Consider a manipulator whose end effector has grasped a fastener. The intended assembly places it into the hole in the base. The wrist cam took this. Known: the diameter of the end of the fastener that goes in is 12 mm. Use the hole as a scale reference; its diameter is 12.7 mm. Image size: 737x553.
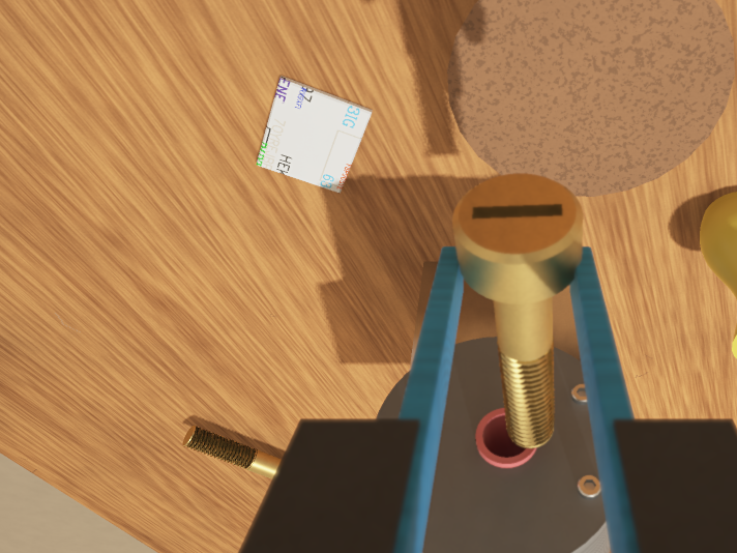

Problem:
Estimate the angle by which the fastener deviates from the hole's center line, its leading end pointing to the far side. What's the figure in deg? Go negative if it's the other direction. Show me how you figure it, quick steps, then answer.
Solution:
Leading end at (530, 427)
50 mm back along its center line: (522, 297)
If it were straight, that would be at (534, 293)
The difference has a component of 3.8 px to the near side
At about 3.84 px/mm, that's 3.8 / 3.84 = 1.0 mm
Its back end leans asin(1.0 / 50) = 1° that way, so its leading end points to the far side
Answer: +1
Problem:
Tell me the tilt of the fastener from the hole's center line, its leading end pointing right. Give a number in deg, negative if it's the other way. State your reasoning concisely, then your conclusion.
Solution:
Leading end at (530, 427)
50 mm back along its center line: (522, 297)
If it were straight, that would be at (534, 293)
The difference has a component of 11.6 px left
At about 5.08 px/mm, that's 11.6 / 5.08 = 2.3 mm
Its back end leans asin(2.3 / 50) = 3° that way, so its leading end points right
Answer: +3
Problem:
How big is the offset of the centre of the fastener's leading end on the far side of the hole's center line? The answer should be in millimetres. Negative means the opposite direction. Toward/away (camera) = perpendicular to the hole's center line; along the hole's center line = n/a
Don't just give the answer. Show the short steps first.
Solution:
Leading end at (530, 427), hole at (506, 435)
Gap along the axis ≈ 8.6 mm
Pushed straight in, it lands at (530, 445)
Its miss has a component of 10.2 px to the near side
Scale that way ≈ 3.52 px/mm
Offset = 10.2 / 3.52 = 2.9 mm
Answer: -2.9
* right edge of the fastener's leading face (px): (553, 427)
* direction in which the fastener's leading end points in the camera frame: [0.05, 0.70, 0.71]
